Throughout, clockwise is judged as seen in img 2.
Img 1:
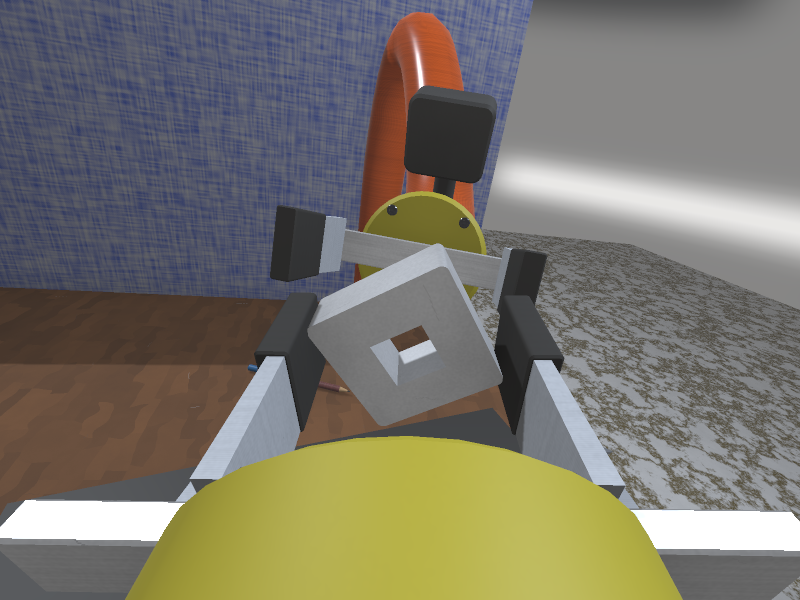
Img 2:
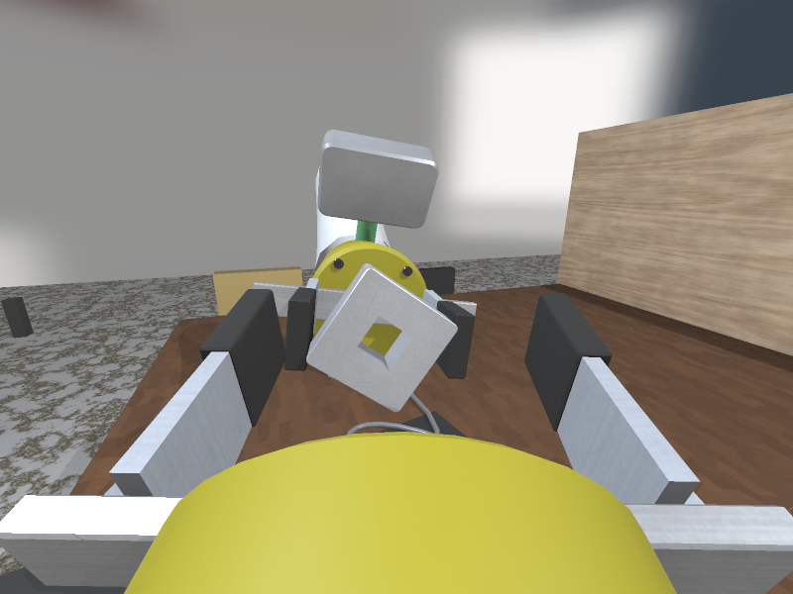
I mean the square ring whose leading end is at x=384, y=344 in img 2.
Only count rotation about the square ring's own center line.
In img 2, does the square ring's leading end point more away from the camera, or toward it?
Toward
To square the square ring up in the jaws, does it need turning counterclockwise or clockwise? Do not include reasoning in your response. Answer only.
Counterclockwise
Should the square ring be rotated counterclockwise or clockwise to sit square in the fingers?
Counterclockwise
